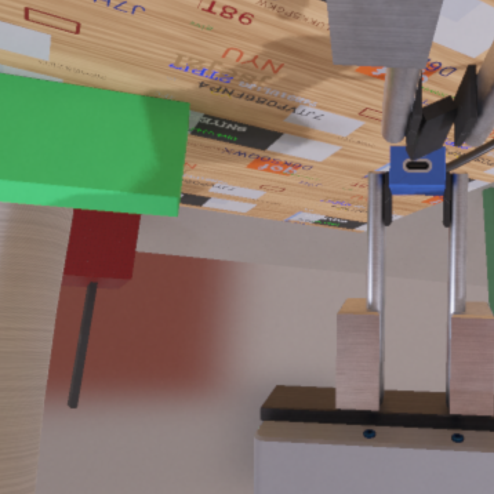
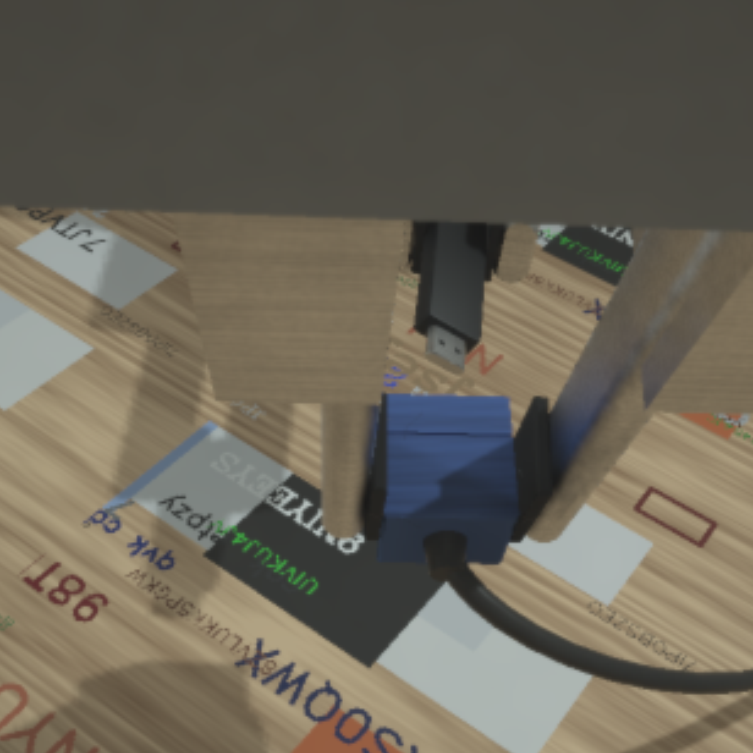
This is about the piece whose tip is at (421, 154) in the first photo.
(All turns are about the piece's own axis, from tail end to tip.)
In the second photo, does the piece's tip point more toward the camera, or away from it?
toward
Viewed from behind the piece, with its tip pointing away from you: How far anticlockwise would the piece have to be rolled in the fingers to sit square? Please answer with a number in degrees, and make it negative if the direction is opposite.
-27.8
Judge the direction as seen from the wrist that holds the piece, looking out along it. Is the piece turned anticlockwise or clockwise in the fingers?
anticlockwise
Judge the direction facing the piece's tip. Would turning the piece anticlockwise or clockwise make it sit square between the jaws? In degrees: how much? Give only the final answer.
anticlockwise, 27.8°
